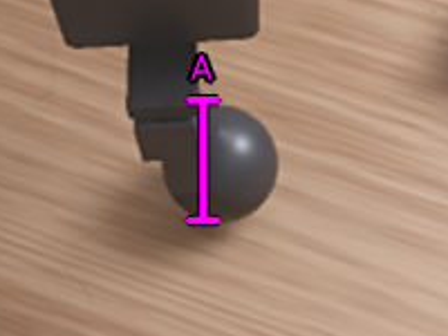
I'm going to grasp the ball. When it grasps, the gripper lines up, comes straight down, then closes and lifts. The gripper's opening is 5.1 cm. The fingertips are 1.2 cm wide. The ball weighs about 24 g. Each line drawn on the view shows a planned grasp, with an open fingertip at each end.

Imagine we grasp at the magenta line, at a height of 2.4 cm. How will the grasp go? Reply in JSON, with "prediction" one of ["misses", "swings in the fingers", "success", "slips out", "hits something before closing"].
{"prediction": "success"}
